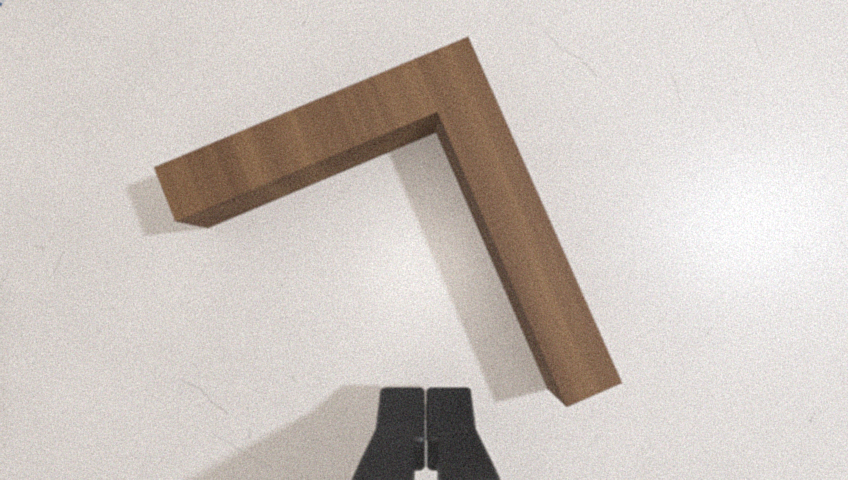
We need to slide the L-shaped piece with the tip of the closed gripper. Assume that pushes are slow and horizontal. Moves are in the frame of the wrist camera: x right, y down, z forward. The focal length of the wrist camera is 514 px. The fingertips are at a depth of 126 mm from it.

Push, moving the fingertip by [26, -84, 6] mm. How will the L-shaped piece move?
It slides, and turns counterclockwise by about 50° (seen from above).

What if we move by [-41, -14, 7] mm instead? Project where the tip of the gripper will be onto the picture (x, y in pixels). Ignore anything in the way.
[268, 337]

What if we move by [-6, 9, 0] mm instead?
[402, 438]

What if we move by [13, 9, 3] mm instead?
[478, 433]
